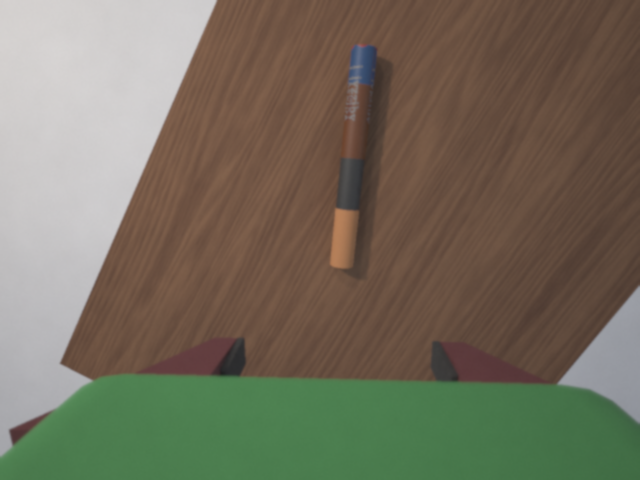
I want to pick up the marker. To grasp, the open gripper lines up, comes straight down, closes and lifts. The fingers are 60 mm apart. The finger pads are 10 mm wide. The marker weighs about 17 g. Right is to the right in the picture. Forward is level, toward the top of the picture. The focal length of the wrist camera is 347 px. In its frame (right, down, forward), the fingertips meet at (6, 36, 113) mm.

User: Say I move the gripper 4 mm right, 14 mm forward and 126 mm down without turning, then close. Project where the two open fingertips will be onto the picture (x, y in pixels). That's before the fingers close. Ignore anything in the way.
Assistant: (299, 233) and (389, 234)

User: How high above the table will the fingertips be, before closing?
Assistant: 16 mm

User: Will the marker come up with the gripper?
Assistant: No

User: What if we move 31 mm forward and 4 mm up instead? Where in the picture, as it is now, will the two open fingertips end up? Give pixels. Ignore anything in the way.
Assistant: (237, 261) and (441, 262)

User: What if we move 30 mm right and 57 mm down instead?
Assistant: (336, 290) and (462, 291)

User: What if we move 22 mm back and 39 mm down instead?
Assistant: (270, 348) and (404, 351)

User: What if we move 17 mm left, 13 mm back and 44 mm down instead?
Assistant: (236, 323) and (366, 326)

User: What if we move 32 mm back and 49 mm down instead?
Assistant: (274, 357) and (399, 360)

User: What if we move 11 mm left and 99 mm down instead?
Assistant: (269, 264) and (368, 265)
